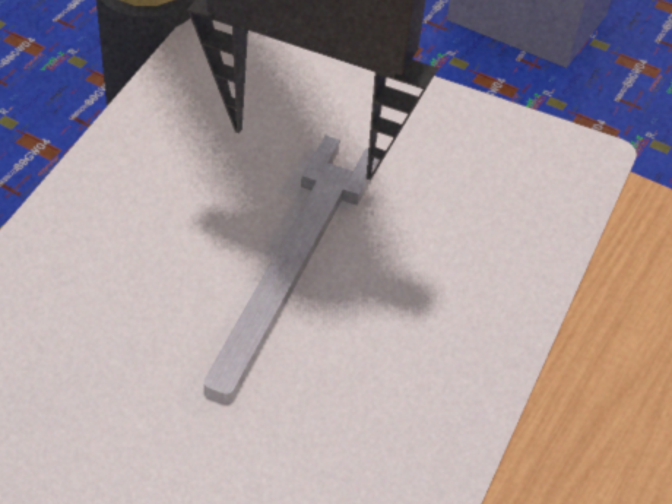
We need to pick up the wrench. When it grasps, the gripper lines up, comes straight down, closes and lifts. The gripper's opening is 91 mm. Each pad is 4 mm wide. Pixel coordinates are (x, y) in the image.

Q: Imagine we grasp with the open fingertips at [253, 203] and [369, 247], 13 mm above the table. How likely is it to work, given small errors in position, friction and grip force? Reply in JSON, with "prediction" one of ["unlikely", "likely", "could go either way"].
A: {"prediction": "could go either way"}
